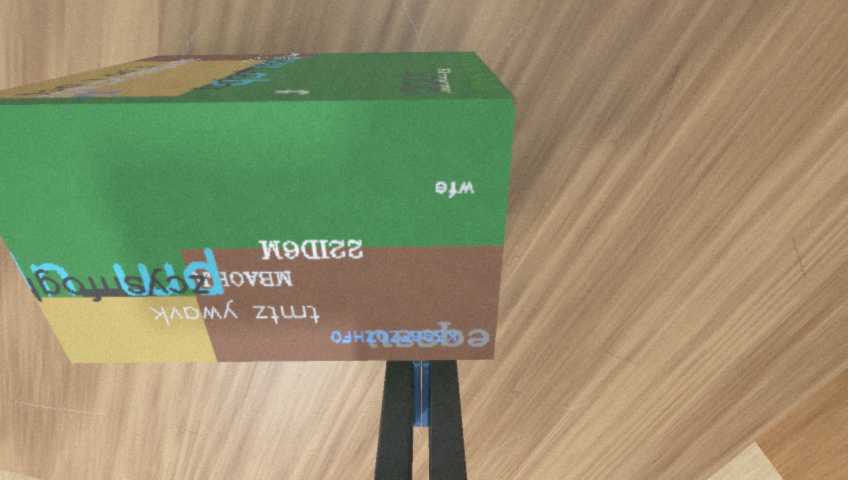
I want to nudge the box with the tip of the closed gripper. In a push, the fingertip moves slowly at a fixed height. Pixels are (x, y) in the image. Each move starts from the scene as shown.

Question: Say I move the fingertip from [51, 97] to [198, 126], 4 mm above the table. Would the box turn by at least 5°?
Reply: No.

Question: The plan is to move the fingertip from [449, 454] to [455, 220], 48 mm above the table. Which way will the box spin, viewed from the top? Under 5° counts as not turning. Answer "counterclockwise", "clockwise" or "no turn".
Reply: counterclockwise

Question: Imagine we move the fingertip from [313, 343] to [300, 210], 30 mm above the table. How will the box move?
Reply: It slides along with almost no turn.

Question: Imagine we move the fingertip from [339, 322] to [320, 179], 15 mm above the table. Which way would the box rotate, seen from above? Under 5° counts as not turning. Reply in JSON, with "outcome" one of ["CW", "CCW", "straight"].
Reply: {"outcome": "straight"}

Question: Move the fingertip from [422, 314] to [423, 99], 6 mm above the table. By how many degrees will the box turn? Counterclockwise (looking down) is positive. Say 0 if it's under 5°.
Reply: 48

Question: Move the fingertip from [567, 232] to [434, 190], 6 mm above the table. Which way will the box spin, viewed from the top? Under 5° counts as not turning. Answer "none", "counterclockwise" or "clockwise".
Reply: none
